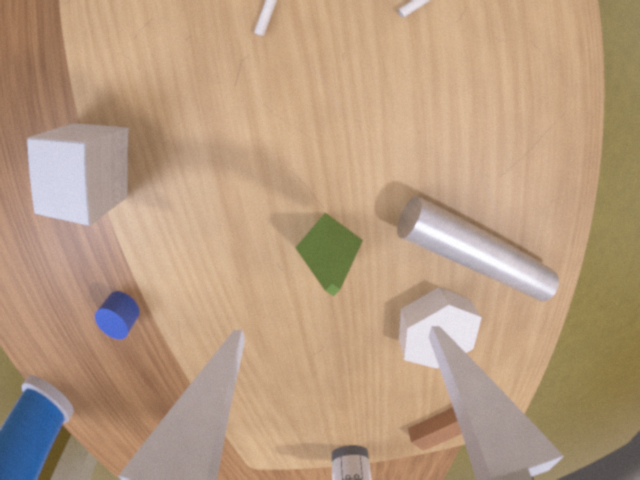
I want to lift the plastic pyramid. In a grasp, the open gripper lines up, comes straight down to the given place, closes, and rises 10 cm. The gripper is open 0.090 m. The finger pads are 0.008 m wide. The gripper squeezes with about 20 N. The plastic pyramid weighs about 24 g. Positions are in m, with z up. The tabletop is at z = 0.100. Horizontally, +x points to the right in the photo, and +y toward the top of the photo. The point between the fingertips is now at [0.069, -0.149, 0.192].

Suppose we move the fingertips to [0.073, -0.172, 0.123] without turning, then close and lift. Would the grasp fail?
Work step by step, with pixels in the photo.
Open fingertips: [271, 291] and [401, 289]
Their height above the table: 0.023 m
Way in: clear.
Between the pads: nothing. They close 0.004 m to the side of it.
Answer: Yes

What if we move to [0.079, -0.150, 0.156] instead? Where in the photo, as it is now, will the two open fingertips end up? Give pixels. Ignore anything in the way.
[272, 293] and [428, 289]
